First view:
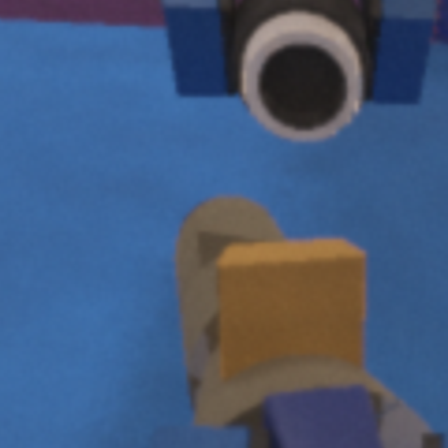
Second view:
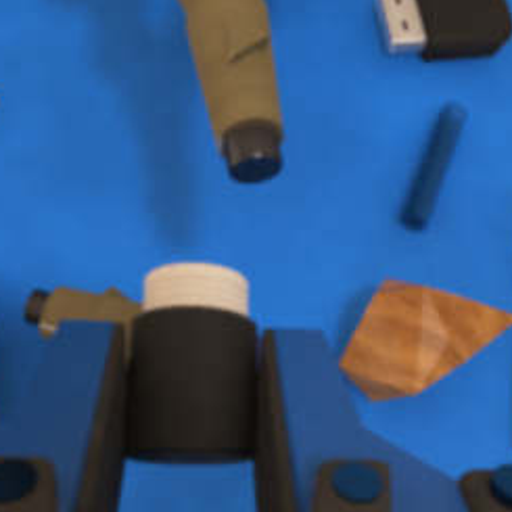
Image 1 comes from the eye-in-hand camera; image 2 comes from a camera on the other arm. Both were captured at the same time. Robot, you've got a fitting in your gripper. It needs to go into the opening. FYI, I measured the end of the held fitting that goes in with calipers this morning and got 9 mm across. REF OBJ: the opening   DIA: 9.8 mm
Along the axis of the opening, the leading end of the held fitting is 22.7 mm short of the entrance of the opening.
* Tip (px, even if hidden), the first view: (222, 235)
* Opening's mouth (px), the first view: (302, 87)
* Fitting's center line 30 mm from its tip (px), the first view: (275, 386)
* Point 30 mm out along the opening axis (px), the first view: (308, 187)
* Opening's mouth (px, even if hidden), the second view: (196, 281)
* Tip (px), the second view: (256, 170)
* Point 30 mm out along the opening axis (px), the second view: (204, 93)
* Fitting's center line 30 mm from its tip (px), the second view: (226, 16)
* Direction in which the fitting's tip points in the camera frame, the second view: [0.18, 0.95, -0.26]
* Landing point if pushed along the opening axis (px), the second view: (254, 304)
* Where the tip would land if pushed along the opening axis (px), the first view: (229, 155)

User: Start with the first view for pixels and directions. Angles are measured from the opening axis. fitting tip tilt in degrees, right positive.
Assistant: -10.5

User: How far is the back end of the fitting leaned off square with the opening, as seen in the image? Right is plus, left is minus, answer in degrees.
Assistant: 10.5°

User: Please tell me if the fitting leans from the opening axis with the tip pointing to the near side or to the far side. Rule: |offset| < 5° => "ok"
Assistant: ok

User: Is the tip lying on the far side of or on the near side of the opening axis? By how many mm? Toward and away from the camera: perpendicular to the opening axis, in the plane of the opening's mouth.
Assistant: Far side, 9.0 mm

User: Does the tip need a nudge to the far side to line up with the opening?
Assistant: No
